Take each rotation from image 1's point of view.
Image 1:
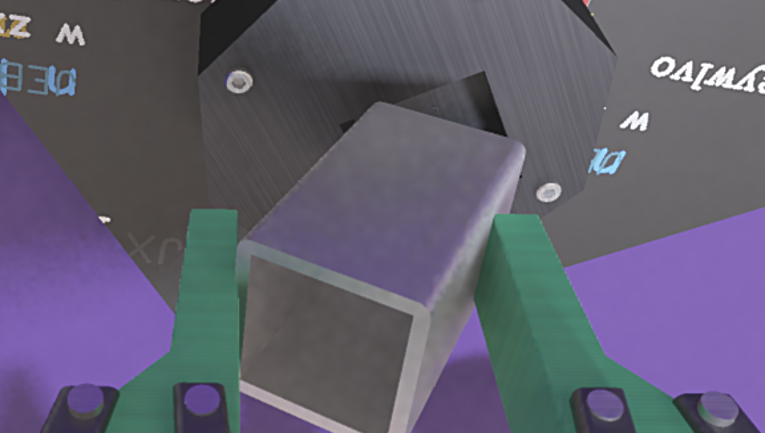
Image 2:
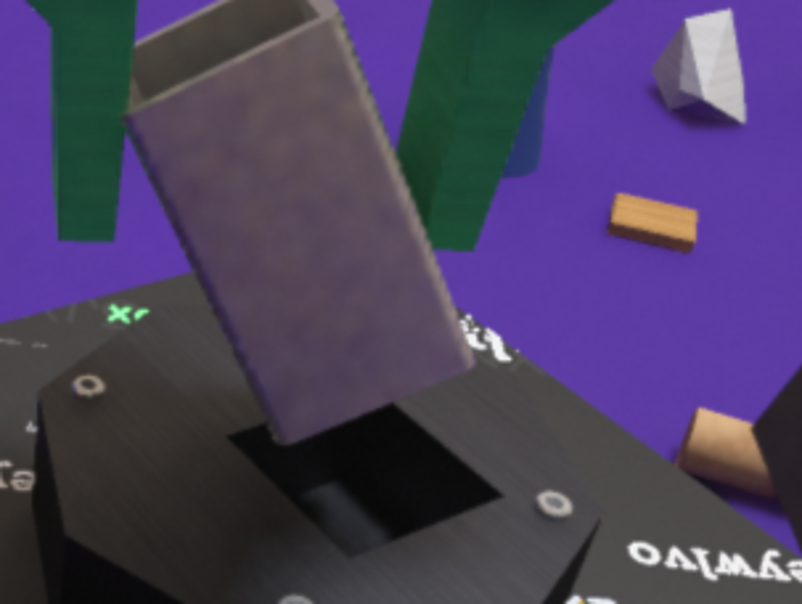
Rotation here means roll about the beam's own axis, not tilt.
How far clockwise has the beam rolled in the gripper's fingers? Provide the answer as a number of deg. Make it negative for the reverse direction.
2
